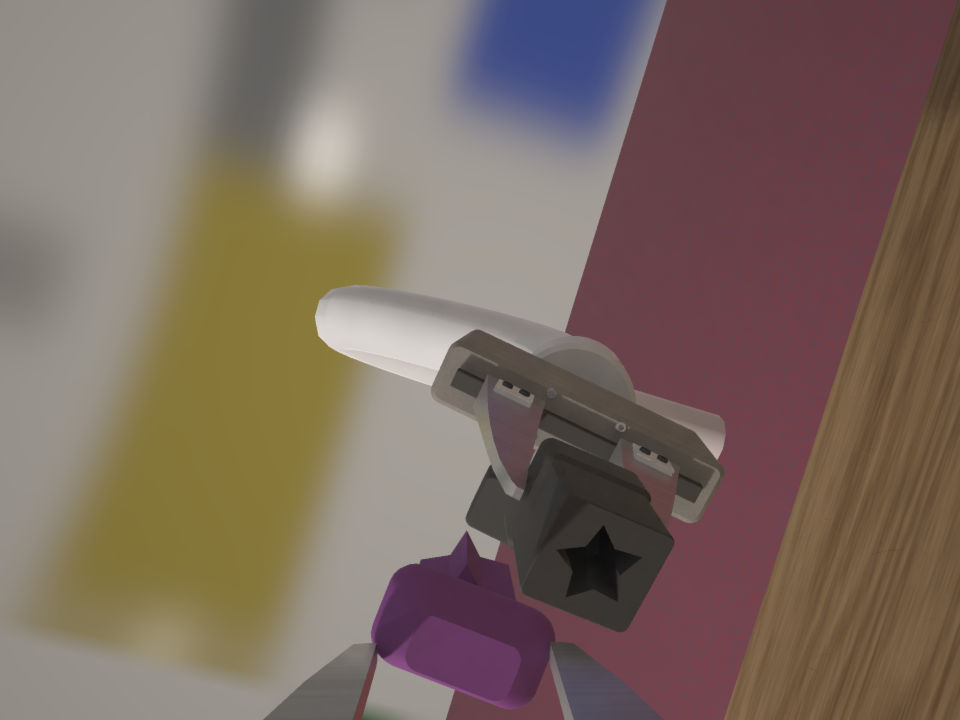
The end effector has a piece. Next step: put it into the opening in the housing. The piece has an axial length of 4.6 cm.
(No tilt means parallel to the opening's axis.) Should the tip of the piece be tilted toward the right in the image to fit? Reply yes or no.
yes
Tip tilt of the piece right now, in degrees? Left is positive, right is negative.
+2°
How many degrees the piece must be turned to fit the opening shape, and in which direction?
2° clockwise
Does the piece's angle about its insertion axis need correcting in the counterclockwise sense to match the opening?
No.
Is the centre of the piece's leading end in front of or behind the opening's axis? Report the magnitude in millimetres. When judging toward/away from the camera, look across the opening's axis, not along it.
7 mm in front
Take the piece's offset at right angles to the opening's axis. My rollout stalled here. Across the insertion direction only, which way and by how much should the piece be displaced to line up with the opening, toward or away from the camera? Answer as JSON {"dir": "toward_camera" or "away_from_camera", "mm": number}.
{"dir": "away_from_camera", "mm": 7}
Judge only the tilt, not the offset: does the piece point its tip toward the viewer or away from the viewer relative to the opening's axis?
away
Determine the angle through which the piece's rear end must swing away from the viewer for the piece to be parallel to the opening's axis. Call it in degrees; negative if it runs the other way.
+11
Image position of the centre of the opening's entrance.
(597, 566)
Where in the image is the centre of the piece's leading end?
(463, 575)
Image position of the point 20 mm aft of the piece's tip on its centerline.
(463, 605)
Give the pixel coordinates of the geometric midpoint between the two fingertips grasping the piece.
(463, 651)
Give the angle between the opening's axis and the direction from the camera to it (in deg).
31
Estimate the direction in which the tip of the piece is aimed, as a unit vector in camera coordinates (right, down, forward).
[-0.02, -0.01, 1.00]
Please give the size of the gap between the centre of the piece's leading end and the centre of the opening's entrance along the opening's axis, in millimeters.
4
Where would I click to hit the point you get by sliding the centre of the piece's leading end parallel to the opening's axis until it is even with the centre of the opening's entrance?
(463, 566)
